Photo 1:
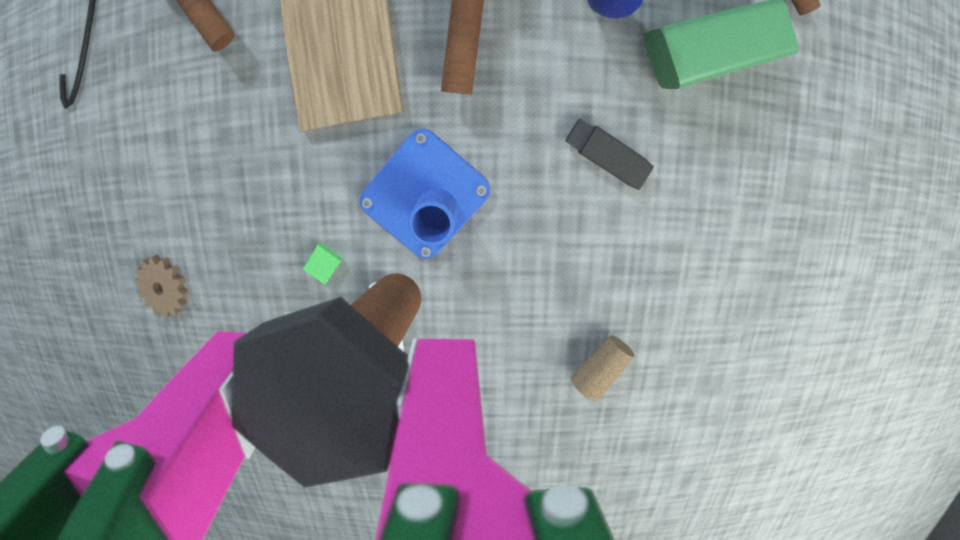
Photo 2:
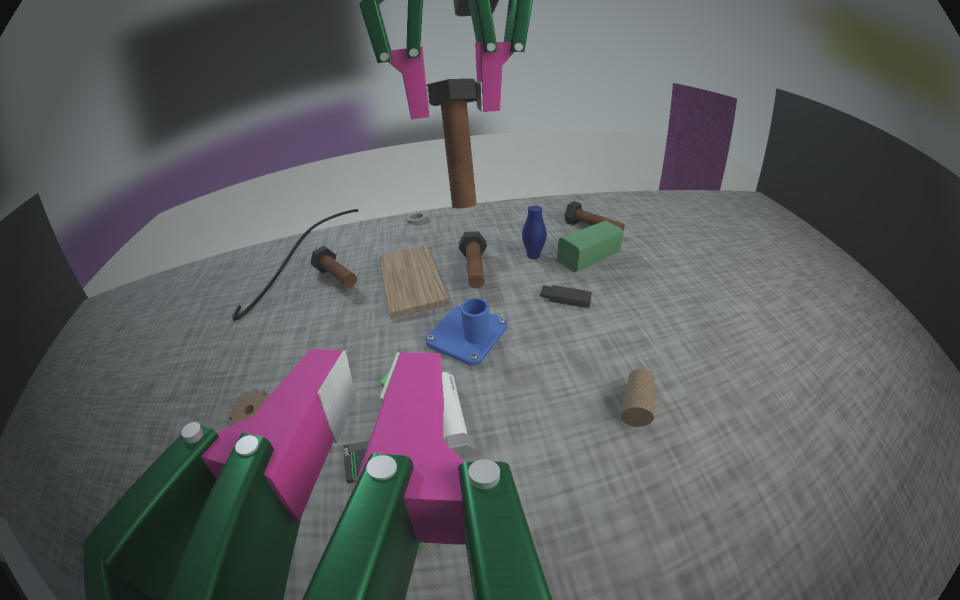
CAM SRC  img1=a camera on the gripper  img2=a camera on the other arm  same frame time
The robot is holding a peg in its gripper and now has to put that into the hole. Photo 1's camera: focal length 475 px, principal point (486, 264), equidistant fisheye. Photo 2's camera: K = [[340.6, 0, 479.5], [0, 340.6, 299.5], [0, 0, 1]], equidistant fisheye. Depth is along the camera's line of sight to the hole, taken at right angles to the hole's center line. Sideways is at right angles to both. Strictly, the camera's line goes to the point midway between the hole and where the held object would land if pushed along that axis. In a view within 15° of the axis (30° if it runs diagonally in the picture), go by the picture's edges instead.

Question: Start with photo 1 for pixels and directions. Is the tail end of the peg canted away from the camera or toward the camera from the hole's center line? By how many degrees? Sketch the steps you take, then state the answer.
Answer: Leading end at (396, 297)
50 mm back along its center line: (350, 355)
If it were straight, that would be at (356, 398)
The difference has a component of 34.9 px toward the camera
At about 3.88 px/mm, that's 34.9 / 3.88 = 9.0 mm
Its tail end leans asin(9.0 / 50) = 10° that way, so its leading end points away from the camera
Answer: 10 deg toward
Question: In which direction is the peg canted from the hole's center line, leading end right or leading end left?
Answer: right
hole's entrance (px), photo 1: (431, 224)
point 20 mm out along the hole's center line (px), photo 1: (425, 237)
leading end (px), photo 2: (464, 205)
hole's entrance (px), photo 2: (474, 306)
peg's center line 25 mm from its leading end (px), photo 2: (460, 165)
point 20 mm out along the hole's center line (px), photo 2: (473, 284)
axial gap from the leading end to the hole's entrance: 80.1 mm
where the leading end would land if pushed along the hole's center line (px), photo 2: (472, 306)
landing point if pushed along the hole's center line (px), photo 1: (427, 224)
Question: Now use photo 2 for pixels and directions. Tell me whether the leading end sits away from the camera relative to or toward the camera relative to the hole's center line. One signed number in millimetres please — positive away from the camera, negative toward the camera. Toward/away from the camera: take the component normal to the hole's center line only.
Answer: -0.2
